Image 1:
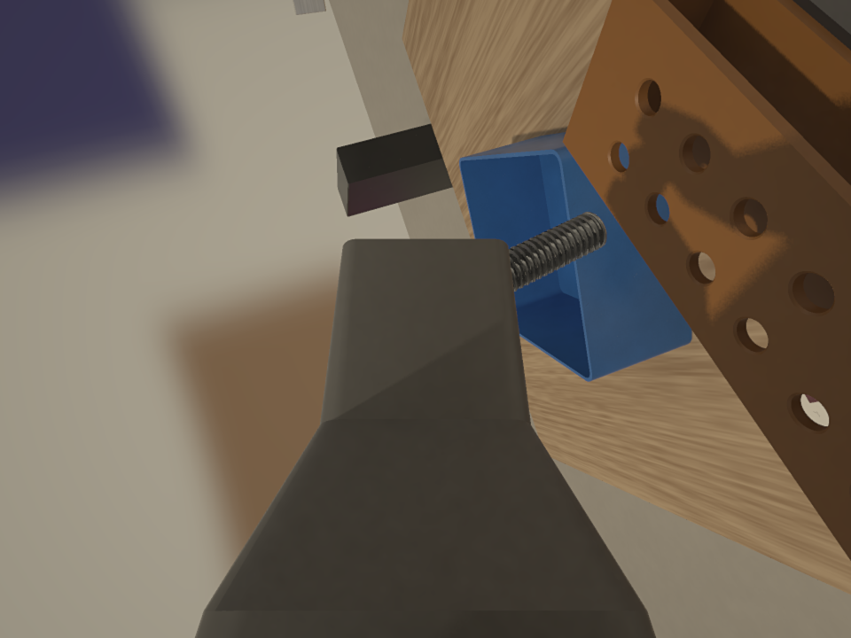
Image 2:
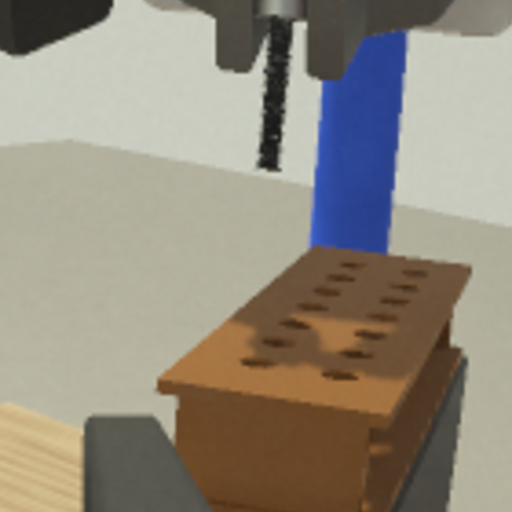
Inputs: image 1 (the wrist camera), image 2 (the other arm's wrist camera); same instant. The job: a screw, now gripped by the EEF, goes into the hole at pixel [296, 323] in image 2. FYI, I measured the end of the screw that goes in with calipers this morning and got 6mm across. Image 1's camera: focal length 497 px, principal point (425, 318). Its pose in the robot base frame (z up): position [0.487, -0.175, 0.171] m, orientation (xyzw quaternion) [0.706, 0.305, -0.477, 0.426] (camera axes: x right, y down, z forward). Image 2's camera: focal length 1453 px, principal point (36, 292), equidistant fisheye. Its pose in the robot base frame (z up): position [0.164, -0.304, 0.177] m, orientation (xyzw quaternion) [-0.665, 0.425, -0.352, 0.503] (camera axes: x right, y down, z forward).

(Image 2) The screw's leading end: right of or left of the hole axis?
Left
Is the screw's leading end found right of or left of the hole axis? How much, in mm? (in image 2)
Left, 8.5 mm
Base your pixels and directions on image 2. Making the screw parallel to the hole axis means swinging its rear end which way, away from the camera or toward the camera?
Toward
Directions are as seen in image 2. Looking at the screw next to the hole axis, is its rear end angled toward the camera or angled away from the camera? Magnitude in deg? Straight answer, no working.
Away, 8.7 degrees
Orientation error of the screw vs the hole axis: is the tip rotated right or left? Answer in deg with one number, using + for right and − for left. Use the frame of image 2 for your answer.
-1.2
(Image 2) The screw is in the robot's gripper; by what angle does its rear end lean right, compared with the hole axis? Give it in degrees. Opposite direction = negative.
+1.2
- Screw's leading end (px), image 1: (593, 229)
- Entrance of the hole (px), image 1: (747, 218)
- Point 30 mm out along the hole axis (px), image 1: (597, 269)
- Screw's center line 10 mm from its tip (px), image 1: (539, 256)
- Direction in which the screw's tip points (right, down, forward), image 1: [0.87, -0.43, 0.25]
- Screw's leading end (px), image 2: (268, 170)
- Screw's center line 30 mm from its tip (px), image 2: (281, 26)
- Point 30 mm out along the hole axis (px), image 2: (308, 183)
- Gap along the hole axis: 32.2 mm
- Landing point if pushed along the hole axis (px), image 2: (256, 321)
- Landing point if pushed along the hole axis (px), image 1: (767, 174)
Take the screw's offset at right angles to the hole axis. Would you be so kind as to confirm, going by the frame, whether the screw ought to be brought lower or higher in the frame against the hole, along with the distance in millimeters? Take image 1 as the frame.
Lower, 6.0 mm
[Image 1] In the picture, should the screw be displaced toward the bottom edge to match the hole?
Yes
